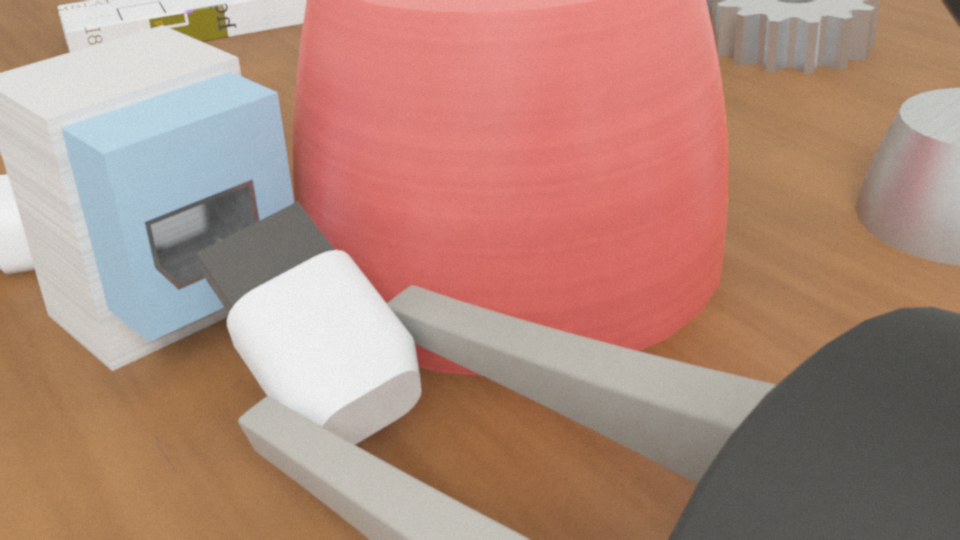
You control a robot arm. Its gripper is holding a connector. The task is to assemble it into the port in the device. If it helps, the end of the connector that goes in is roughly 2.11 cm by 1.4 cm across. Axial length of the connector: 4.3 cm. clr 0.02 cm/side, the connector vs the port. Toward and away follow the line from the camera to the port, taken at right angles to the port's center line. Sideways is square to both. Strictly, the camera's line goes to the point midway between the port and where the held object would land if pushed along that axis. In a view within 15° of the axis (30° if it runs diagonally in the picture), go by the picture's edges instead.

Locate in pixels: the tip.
(253, 248)
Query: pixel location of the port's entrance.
(207, 237)
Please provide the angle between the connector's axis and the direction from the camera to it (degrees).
54
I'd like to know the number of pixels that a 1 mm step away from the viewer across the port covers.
4.2
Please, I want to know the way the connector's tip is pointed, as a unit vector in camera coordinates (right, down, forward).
[-0.57, -0.67, 0.48]
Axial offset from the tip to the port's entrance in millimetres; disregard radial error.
10.9 mm
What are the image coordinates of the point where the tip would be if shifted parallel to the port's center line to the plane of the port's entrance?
(223, 229)
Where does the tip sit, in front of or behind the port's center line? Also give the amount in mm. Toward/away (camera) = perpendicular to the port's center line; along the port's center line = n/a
2.1 mm behind
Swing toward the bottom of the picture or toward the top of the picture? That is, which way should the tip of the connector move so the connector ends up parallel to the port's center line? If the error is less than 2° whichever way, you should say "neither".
Down
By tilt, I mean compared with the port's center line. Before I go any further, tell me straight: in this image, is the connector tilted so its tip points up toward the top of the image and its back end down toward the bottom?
Yes
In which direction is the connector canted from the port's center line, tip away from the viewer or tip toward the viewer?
Toward
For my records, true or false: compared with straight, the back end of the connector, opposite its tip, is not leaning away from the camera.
False
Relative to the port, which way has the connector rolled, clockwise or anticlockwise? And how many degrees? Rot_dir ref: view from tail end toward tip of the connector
13° anticlockwise
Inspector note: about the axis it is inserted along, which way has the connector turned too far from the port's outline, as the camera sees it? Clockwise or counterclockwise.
counterclockwise
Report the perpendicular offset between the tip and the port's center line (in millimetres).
3.6
